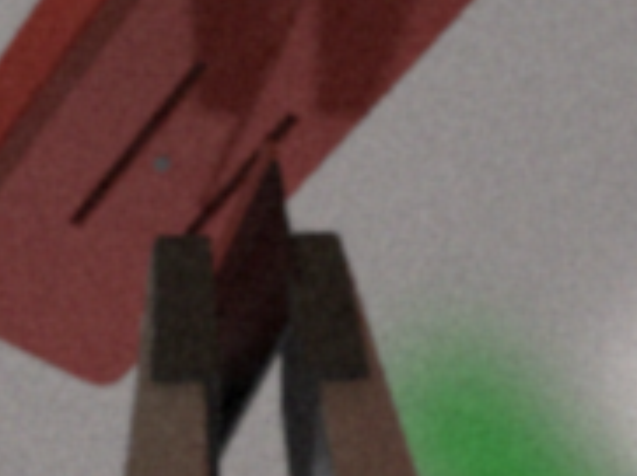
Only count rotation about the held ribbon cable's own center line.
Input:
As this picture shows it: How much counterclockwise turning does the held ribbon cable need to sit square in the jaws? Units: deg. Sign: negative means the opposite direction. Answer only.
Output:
+21
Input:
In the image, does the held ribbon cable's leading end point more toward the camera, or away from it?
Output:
away
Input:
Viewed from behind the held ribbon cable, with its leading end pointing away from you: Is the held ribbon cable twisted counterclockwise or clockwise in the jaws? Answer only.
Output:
clockwise
